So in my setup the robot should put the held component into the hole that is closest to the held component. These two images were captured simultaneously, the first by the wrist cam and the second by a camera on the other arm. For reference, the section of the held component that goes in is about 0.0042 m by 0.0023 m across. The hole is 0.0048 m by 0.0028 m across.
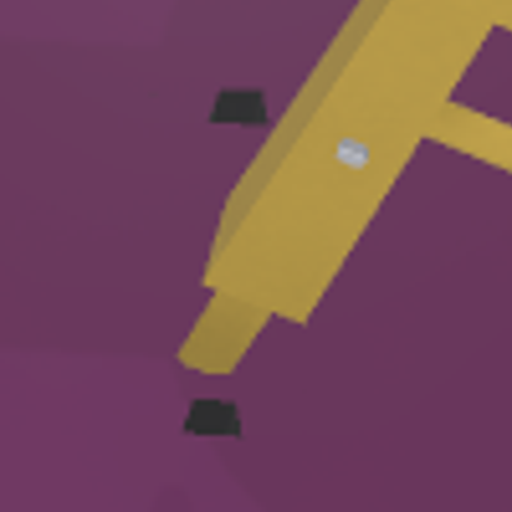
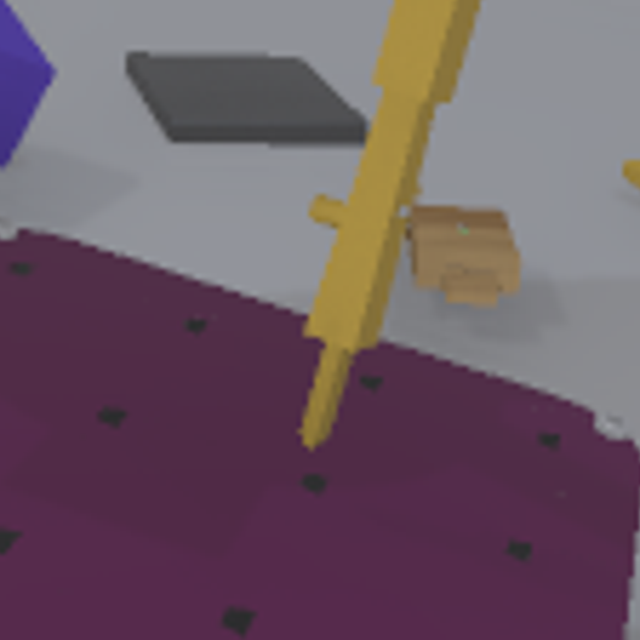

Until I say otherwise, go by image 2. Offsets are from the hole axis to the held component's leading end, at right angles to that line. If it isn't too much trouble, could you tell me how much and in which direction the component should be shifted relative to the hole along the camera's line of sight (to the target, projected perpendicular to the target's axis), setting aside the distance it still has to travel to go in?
2 mm away from the camera
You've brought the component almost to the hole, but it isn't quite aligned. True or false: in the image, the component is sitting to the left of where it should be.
True
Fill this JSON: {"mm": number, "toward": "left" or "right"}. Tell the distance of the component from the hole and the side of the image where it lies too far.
{"mm": 1, "toward": "left"}
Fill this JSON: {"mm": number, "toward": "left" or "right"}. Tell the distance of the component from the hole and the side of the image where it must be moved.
{"mm": 1, "toward": "right"}
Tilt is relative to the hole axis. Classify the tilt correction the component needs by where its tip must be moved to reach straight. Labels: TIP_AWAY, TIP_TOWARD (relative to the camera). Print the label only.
TIP_AWAY
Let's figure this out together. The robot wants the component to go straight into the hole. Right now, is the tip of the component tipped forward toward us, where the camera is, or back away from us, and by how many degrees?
Forward toward us, 11 degrees.
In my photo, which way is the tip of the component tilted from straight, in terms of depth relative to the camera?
Toward the camera
